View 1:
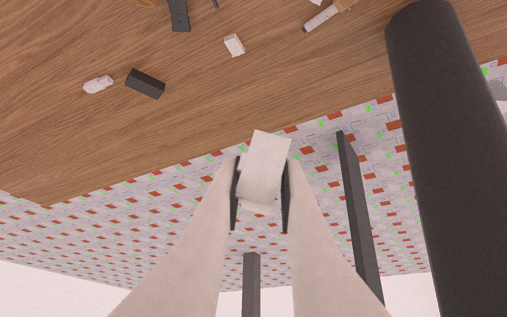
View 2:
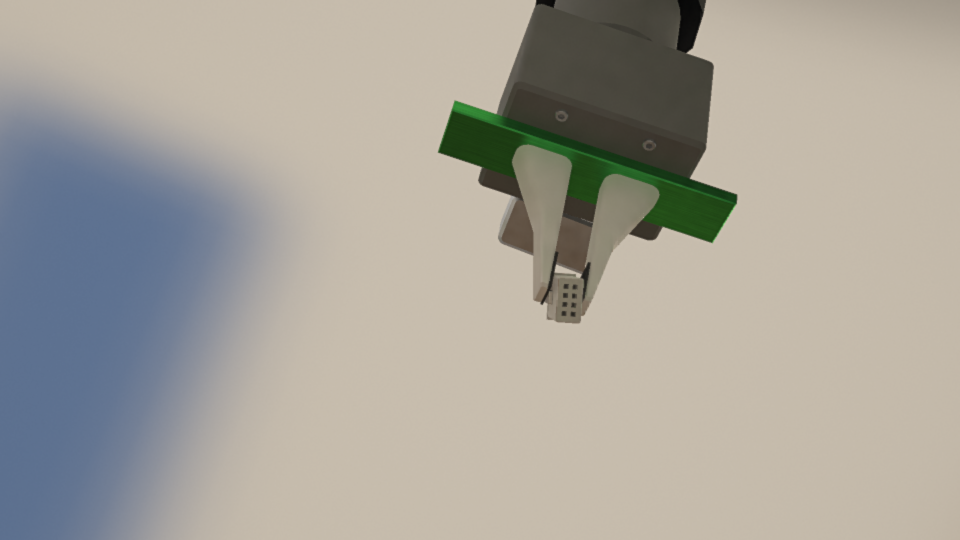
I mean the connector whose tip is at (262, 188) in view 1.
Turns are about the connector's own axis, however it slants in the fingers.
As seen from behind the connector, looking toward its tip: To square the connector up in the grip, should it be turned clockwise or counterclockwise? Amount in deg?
14° counterclockwise

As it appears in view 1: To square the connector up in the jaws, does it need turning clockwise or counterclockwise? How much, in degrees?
14° counterclockwise

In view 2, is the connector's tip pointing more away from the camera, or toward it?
toward
